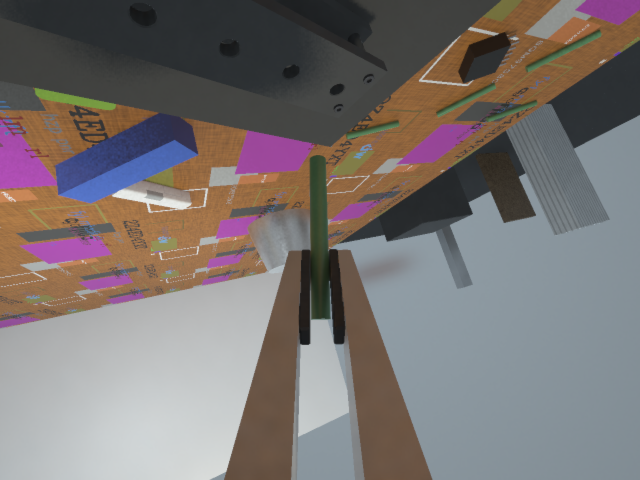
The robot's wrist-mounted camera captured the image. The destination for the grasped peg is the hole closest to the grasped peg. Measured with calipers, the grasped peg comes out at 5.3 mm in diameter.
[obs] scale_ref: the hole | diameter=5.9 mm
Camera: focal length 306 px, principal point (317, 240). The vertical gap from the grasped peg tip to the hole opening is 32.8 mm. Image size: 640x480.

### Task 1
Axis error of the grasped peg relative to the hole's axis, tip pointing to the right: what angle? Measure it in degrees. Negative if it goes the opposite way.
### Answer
+14

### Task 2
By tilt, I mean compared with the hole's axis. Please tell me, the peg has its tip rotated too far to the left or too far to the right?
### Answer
Too far to the right.

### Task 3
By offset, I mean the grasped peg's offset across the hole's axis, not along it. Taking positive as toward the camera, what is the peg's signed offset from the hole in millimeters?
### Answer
-1.3 mm

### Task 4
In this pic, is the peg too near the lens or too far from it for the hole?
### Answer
Too far

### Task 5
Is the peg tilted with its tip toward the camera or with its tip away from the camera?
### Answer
It's tilted 8° with its tip away from the camera.

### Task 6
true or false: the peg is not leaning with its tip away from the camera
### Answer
false
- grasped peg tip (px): (317, 159)
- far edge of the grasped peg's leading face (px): (318, 164)
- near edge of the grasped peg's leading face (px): (316, 155)
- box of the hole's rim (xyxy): [282, 65, 299, 79]
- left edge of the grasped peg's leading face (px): (309, 160)
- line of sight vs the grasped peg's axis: 57°
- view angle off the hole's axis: 49°
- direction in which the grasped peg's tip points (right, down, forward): [-0.02, -0.95, 0.32]
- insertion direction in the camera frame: [-0.27, -0.94, 0.21]
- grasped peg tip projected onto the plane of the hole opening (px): (291, 75)
